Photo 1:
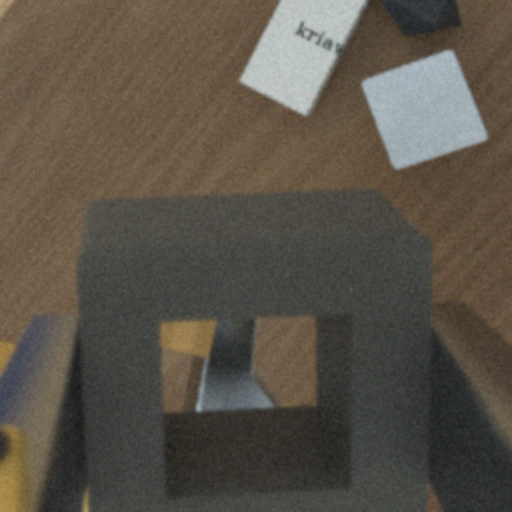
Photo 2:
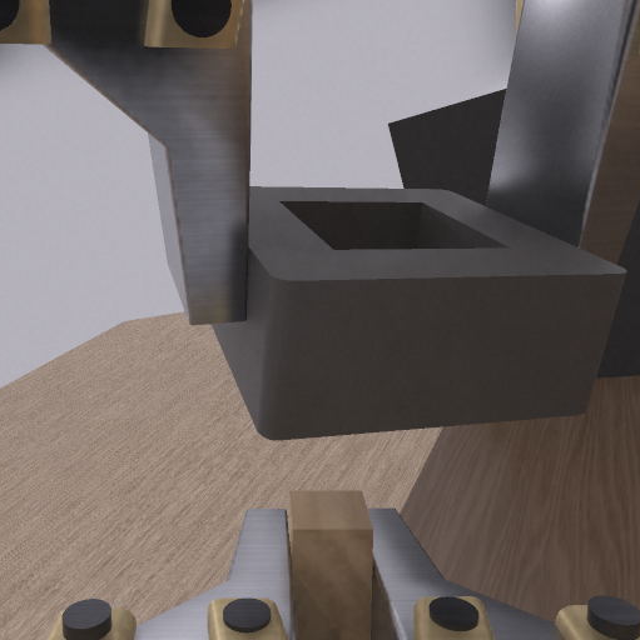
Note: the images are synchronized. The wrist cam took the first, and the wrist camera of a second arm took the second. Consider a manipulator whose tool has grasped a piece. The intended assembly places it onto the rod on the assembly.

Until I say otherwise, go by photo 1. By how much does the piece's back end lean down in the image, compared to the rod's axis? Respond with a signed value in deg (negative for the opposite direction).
+11.5
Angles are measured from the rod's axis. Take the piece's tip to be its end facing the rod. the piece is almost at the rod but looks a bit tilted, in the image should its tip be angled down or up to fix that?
its tip should be angled down.
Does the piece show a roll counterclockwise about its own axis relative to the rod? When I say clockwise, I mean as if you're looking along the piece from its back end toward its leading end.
Yes
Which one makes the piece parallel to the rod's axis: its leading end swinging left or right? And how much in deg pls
2.1 degrees right
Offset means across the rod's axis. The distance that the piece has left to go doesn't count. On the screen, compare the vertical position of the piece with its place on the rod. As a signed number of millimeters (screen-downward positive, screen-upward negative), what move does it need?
+2.9 mm
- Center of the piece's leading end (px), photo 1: [236, 334]
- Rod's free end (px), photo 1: [184, 318]
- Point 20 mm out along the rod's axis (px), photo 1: [191, 361]
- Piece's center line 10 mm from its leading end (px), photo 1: [249, 378]
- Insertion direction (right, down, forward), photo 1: [0.00, 0.05, 1.00]
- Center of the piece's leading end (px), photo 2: [366, 347]
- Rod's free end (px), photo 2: [329, 508]
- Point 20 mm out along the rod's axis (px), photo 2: [330, 348]
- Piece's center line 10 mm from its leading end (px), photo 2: [377, 270]
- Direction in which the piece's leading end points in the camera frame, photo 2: [-0.07, 0.93, 0.36]
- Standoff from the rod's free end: 19.0 mm
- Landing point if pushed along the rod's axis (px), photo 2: [363, 492]
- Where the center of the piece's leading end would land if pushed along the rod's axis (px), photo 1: [223, 298]
